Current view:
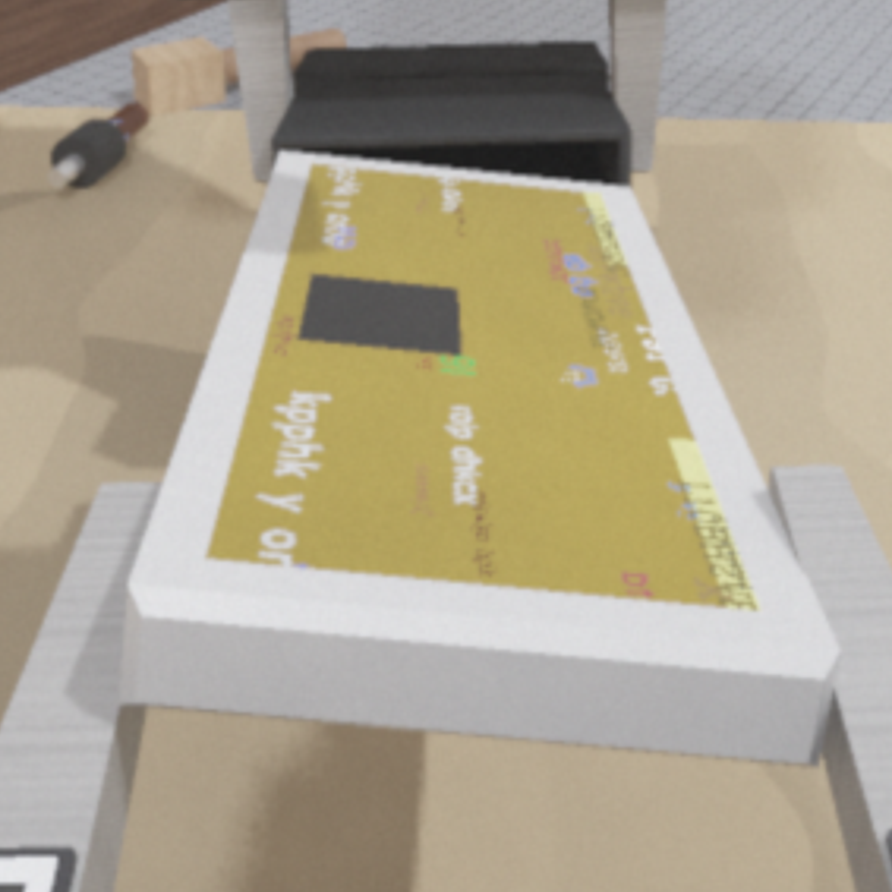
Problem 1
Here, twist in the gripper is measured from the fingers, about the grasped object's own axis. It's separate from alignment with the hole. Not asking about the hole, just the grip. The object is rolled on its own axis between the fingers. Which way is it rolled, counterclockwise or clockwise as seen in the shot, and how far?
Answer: Clockwise, 8°

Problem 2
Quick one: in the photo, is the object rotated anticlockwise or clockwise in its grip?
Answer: It's rotated clockwise in its grip.

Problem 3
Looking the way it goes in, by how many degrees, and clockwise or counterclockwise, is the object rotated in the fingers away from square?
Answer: It's rotated 8° clockwise away from square.

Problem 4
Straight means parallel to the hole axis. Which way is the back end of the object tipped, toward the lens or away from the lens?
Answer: Away from the lens

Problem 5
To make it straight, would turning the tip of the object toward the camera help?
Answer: No

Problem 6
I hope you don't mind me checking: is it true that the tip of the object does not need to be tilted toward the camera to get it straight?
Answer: Yes

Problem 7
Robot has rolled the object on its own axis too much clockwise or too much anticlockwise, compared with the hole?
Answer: clockwise

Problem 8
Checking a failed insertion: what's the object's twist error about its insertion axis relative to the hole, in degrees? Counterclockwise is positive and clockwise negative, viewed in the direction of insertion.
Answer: -8°

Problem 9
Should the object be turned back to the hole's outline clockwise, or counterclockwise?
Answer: counterclockwise
